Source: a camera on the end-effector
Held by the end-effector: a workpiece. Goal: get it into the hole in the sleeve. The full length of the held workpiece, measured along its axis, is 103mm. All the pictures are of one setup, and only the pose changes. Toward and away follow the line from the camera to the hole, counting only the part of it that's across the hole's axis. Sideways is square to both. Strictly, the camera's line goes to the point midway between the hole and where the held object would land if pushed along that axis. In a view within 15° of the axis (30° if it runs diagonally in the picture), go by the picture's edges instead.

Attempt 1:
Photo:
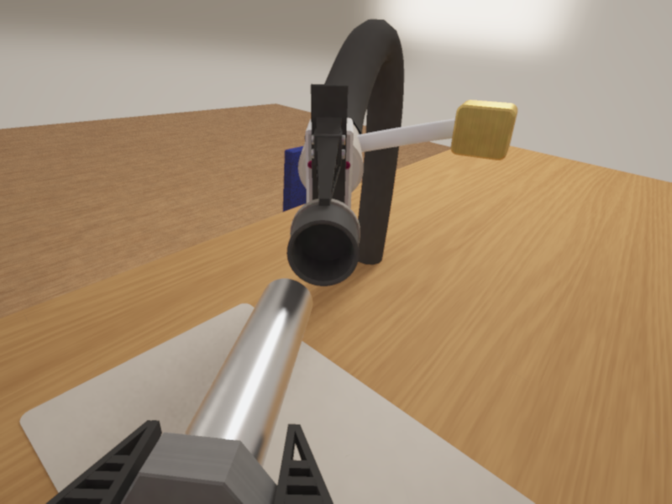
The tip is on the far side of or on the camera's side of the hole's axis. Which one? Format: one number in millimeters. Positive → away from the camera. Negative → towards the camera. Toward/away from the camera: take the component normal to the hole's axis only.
26.4
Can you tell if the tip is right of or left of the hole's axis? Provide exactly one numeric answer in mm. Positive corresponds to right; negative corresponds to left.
-11.9
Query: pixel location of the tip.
[287, 301]
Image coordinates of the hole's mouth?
[322, 254]
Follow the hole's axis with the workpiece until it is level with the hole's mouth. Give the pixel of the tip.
[287, 299]
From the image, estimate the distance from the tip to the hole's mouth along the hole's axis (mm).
1.3 mm

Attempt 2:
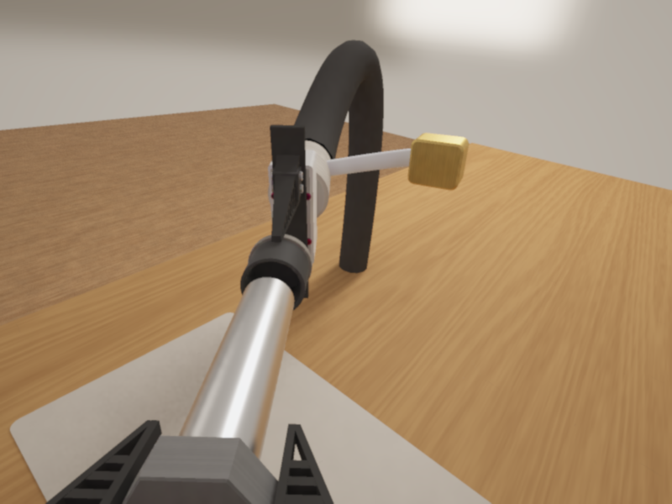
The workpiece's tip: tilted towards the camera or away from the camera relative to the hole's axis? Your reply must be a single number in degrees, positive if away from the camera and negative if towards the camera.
0.0
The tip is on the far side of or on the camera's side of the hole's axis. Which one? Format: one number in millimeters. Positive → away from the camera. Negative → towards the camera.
0.0
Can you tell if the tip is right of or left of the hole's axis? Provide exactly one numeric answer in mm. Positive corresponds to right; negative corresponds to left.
0.0
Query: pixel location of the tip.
[268, 300]
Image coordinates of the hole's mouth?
[272, 288]
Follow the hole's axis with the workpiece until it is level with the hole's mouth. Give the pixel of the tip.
[272, 288]
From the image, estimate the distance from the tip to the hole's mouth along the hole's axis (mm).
11.6 mm

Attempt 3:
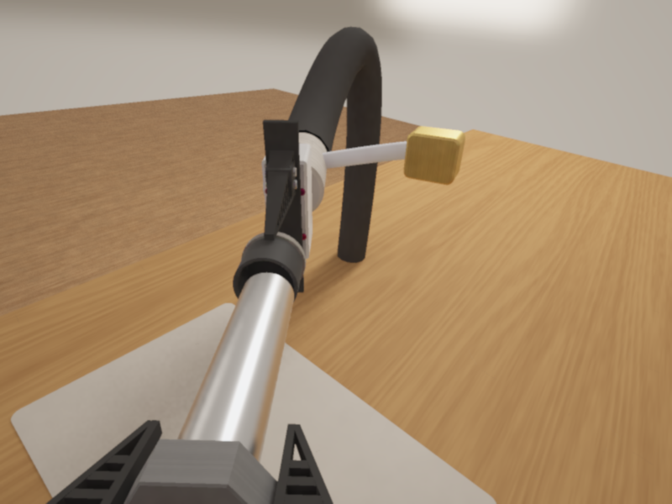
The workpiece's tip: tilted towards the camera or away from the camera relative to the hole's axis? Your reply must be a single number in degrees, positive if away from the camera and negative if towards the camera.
0.0
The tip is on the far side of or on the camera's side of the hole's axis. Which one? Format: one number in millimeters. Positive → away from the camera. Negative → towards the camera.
-3.6
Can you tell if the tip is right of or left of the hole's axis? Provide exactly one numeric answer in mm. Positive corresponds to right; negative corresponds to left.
2.6
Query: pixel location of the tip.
[268, 295]
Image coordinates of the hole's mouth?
[265, 286]
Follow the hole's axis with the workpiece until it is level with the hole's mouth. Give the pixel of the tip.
[272, 282]
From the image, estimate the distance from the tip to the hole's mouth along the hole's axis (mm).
11.5 mm

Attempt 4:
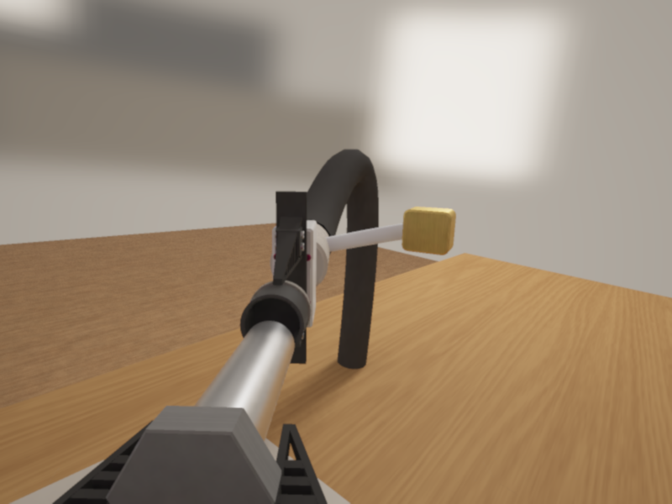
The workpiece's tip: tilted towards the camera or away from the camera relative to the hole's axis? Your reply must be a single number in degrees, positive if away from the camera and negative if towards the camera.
1.0
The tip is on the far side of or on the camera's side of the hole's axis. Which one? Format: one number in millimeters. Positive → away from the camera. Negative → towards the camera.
5.7
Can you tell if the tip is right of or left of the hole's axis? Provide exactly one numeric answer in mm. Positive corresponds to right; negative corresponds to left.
3.4
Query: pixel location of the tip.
[269, 345]
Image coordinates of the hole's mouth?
[272, 325]
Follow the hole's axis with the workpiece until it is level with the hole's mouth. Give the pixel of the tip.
[272, 338]
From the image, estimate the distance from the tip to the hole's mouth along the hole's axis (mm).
9.2 mm

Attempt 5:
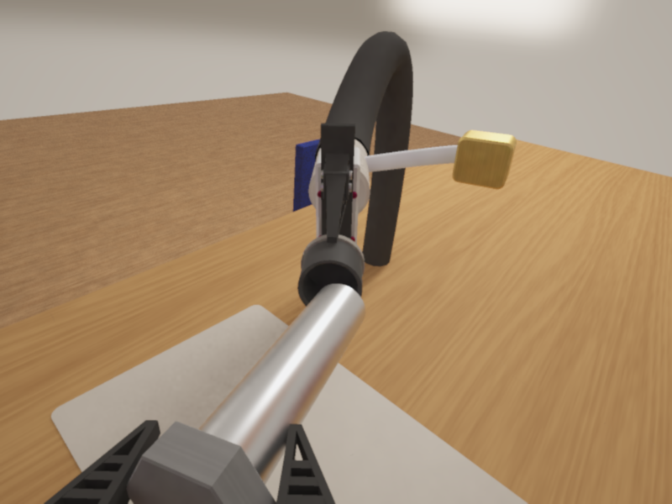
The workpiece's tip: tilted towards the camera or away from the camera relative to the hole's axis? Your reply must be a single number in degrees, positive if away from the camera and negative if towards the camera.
0.4
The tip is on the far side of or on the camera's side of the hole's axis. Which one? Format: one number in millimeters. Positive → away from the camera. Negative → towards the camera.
-1.3
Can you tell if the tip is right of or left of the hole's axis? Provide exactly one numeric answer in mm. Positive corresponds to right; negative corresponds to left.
5.8
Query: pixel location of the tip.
[340, 307]
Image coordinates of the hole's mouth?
[329, 289]
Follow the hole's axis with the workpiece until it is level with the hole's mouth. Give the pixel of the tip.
[341, 287]
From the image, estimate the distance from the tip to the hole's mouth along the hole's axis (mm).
17.3 mm
